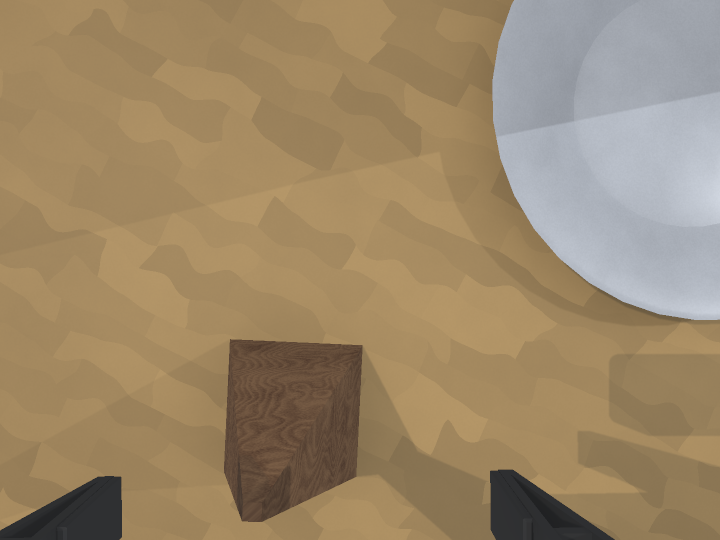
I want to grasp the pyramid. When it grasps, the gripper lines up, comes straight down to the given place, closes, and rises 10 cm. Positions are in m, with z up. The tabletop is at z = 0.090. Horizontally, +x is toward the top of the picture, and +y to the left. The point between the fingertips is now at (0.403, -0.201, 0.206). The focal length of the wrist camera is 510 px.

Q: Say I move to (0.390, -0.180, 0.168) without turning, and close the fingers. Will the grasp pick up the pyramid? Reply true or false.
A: true
